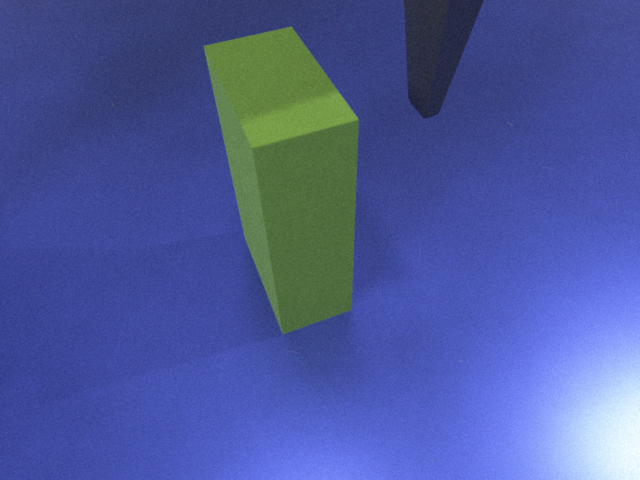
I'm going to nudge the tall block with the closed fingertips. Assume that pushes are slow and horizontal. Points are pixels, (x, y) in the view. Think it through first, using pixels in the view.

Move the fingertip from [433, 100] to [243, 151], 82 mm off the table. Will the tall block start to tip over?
Center of mass: [286, 194]
The push is 82 mm up, and the edge of the base is 16 mm past the center of mass.
Tipping takes table friction over about 0.2, and most tables have more.
Answer: Yes
